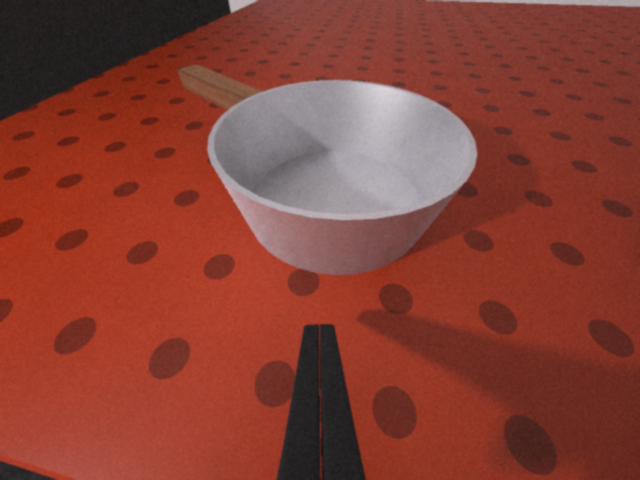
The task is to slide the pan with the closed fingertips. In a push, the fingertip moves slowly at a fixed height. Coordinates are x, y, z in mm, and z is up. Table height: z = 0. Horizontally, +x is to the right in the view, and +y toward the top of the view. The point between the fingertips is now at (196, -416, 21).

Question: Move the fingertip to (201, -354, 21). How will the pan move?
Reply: It slides along with almost no turn.
